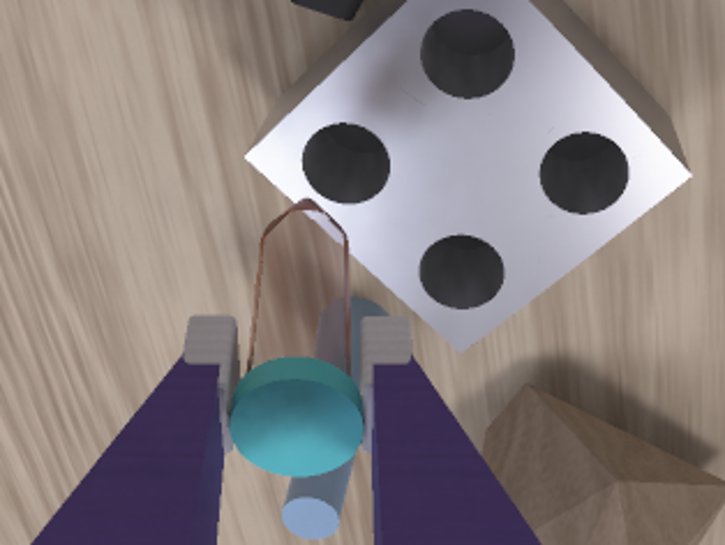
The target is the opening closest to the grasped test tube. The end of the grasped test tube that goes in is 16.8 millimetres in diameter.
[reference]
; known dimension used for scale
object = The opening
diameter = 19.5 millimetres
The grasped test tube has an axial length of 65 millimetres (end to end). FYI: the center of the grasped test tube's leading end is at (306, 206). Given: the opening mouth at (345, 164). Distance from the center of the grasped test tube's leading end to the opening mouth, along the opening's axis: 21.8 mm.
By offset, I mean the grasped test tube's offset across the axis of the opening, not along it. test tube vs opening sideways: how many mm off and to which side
4.7 mm, left
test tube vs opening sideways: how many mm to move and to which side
4.7 mm, right
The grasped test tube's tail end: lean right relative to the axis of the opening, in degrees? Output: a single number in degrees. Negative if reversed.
9
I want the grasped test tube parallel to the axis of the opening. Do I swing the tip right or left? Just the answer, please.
Right
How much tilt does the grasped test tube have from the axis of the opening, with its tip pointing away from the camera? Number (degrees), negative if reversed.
-1
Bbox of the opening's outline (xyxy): [301, 123, 390, 204]
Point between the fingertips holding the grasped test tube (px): (299, 349)
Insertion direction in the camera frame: [0.14, -0.47, 0.87]
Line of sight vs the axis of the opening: 26°
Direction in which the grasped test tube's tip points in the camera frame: [0.00, -0.53, 0.85]
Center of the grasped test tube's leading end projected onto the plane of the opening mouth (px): (323, 161)
